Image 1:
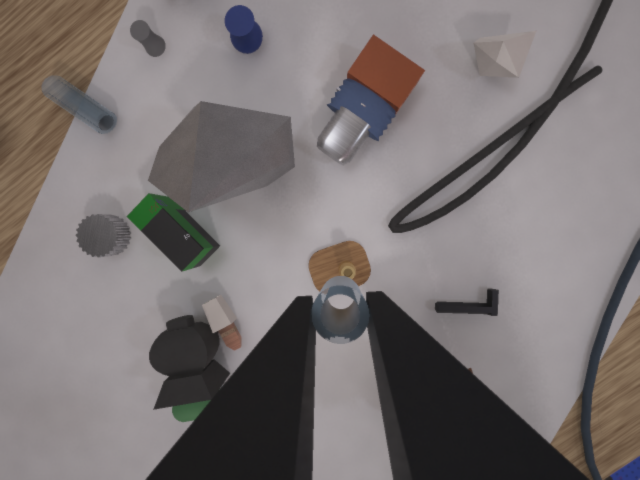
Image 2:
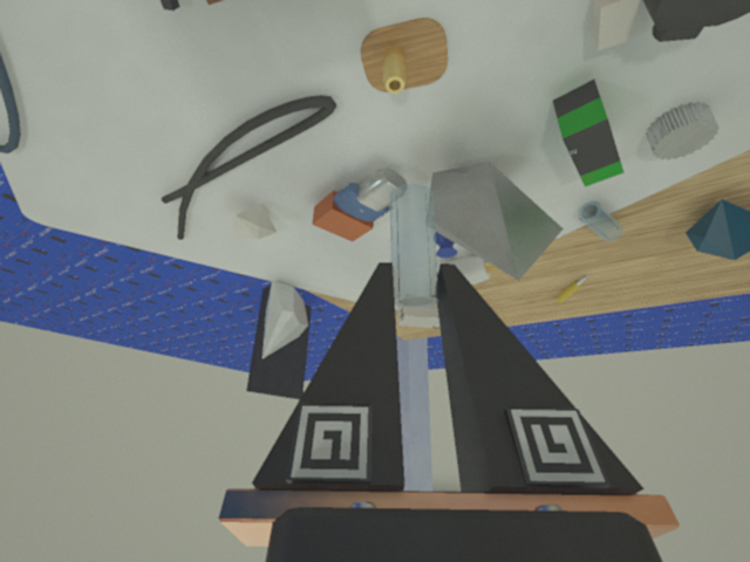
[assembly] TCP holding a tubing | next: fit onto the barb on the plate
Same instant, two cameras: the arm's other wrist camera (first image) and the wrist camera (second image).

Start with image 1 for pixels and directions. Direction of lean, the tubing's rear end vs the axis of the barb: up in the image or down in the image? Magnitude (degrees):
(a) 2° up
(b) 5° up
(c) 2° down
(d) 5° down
b
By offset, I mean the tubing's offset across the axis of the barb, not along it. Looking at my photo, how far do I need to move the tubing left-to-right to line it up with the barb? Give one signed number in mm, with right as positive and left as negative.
+6.6 mm
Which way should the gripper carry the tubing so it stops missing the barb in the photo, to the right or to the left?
It should carry it to the right.
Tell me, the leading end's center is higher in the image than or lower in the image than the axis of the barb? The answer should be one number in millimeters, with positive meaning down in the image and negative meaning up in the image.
0.3
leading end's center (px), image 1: [340, 295]
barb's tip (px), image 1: [347, 272]
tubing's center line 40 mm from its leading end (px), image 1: [340, 311]
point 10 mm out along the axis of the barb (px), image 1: [348, 275]
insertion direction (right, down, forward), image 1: [0.04, -0.04, 1.00]
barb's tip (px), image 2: [394, 85]
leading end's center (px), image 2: [411, 195]
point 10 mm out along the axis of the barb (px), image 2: [394, 99]
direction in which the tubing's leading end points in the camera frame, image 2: [0.00, -0.95, 0.32]
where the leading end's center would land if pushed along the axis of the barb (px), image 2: [408, 86]
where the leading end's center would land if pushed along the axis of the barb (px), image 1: [338, 273]
